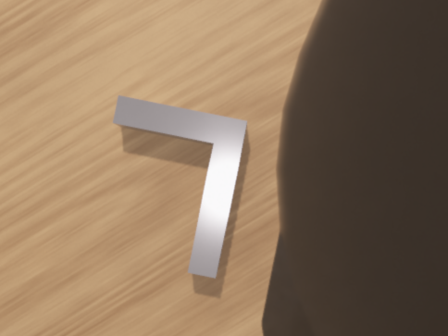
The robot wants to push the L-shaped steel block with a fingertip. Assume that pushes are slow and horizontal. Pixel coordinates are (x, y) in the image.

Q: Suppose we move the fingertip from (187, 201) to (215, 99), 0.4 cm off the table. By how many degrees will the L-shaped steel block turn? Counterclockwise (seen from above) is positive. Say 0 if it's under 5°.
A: 0
